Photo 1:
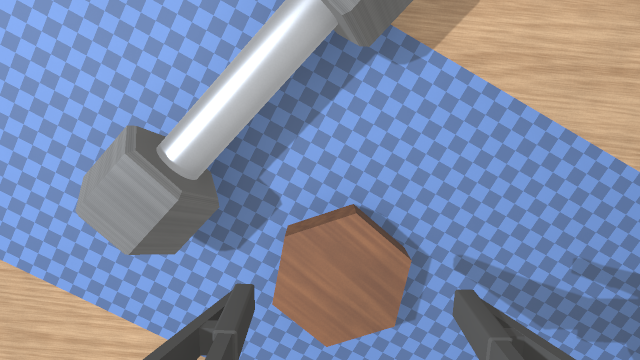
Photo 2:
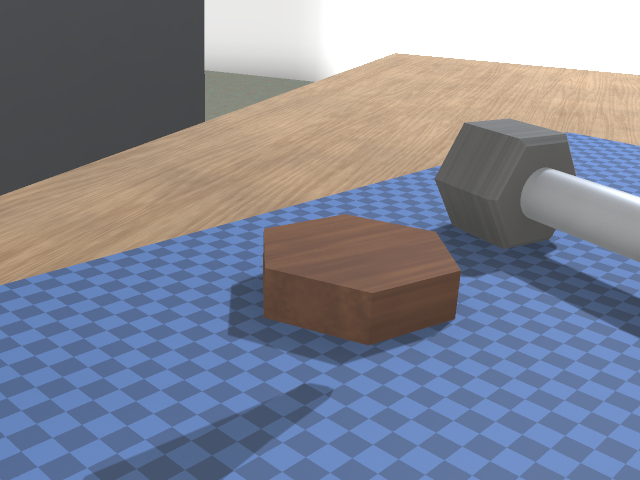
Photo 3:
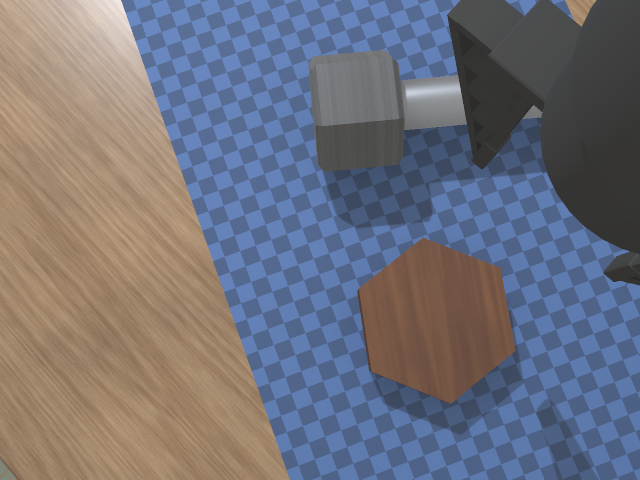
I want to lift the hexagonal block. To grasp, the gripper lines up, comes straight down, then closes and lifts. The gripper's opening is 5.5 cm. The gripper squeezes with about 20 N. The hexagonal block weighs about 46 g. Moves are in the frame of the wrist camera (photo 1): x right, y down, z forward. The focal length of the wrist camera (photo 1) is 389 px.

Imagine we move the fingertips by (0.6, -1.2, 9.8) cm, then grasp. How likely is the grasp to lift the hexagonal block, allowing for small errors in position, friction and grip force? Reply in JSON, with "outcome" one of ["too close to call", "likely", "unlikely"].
{"outcome": "unlikely"}
